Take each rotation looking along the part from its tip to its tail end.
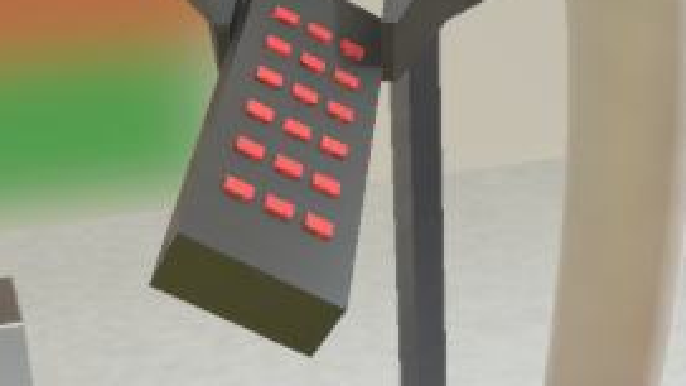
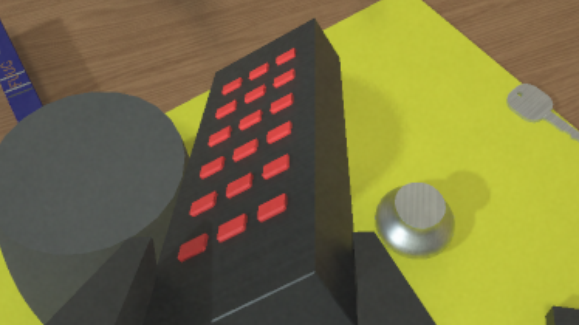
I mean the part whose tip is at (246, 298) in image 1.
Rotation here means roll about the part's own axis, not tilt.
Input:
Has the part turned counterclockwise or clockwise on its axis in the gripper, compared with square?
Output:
Clockwise
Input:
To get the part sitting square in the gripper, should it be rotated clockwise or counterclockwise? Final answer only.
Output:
Counterclockwise
